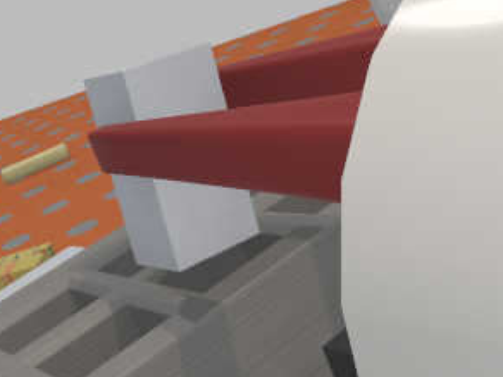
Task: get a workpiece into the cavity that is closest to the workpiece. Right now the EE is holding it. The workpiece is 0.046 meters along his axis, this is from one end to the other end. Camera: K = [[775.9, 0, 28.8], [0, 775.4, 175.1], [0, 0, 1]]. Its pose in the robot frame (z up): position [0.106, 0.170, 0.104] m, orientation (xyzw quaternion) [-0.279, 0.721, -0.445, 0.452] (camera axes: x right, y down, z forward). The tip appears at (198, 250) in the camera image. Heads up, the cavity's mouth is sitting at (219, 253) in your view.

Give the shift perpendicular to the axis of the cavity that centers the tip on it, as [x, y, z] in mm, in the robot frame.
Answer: [-4.2, -2.2, 0.0]
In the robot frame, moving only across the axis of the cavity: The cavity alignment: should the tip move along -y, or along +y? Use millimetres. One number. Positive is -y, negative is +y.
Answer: +2.2
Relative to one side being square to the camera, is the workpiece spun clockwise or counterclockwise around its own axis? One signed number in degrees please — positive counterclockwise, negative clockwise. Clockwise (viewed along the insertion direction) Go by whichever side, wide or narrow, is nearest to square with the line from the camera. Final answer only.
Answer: +35
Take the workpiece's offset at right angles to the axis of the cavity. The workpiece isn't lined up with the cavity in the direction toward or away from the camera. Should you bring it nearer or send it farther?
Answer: Nearer
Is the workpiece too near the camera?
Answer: No
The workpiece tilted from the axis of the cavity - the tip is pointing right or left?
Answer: Left
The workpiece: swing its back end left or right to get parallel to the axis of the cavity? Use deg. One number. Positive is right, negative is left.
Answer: -7
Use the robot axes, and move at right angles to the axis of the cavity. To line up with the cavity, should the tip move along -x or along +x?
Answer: -x
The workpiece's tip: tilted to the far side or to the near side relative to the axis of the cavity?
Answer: Near side
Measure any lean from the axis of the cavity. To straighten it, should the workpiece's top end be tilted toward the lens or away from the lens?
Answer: Toward the lens, 4 degrees.
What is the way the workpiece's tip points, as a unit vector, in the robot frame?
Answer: [0.00, 0.13, -0.99]
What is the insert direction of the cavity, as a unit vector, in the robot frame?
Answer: [0.00, 0.00, -1.00]
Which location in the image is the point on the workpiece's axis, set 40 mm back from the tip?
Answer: (151, 84)
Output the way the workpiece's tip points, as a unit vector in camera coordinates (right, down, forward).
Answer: [0.29, 0.95, 0.14]
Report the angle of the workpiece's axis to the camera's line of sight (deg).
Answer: 73°
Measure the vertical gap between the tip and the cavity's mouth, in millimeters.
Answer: 1.7 mm
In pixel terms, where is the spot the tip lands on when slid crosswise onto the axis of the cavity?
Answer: (216, 246)
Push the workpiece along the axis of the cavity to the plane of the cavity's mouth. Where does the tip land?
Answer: (200, 256)
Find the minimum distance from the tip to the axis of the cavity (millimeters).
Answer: 4.7 mm
